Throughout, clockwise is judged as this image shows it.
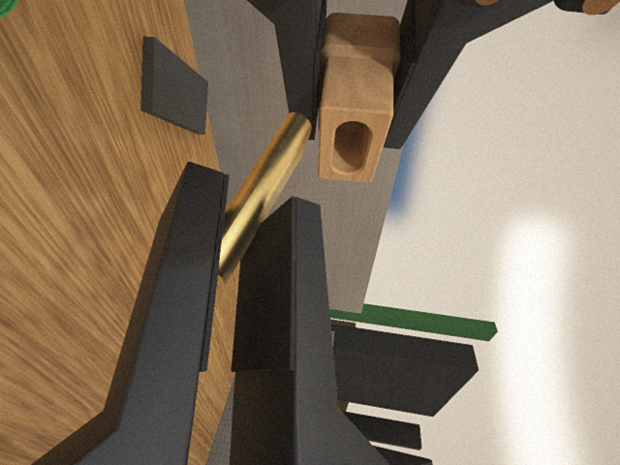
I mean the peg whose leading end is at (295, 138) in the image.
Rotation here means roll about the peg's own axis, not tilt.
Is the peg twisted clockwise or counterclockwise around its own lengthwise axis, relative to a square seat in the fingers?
counterclockwise
